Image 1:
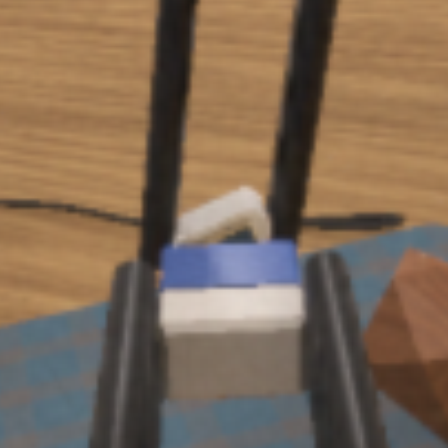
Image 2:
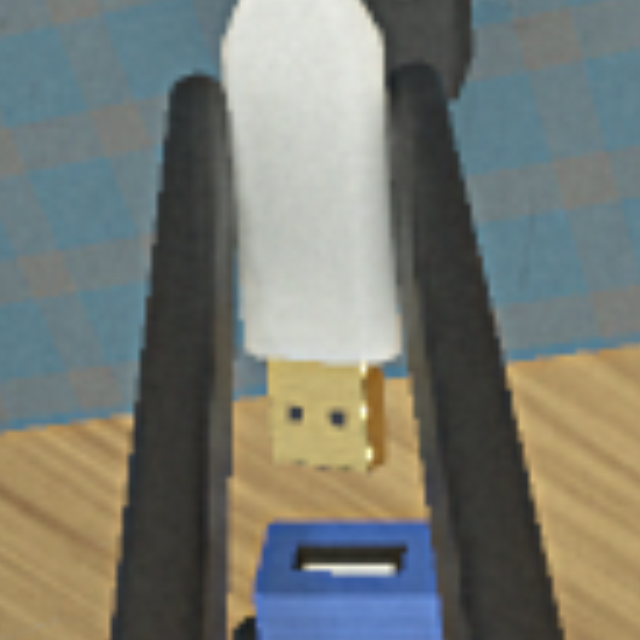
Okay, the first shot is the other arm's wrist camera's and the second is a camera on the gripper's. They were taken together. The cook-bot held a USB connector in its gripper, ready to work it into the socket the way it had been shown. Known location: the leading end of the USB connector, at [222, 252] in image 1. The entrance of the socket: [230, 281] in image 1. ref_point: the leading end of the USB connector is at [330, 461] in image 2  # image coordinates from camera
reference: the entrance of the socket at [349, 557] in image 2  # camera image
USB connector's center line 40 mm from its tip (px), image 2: [304, 91]
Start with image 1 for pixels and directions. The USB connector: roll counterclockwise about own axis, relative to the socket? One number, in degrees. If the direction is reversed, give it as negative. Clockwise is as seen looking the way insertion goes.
-22
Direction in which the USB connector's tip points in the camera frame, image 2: [0.07, 0.99, 0.13]
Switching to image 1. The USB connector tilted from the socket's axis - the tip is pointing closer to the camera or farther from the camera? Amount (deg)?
Closer, 18°
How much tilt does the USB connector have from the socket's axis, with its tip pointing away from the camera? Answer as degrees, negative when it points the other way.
-18
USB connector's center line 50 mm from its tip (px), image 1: [218, 215]
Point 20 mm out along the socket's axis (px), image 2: [332, 404]
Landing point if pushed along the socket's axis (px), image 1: [223, 287]
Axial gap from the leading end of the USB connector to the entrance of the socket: 12.0 mm
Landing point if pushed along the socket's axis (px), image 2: [340, 551]
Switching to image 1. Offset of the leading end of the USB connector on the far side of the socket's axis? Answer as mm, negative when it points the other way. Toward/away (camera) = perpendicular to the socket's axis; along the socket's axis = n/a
+1.0
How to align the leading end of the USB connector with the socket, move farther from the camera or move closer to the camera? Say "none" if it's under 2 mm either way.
none
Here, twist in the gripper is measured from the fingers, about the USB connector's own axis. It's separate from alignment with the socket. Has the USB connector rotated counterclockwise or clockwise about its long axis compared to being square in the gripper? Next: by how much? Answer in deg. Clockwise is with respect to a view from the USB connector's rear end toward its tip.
Clockwise, 31°
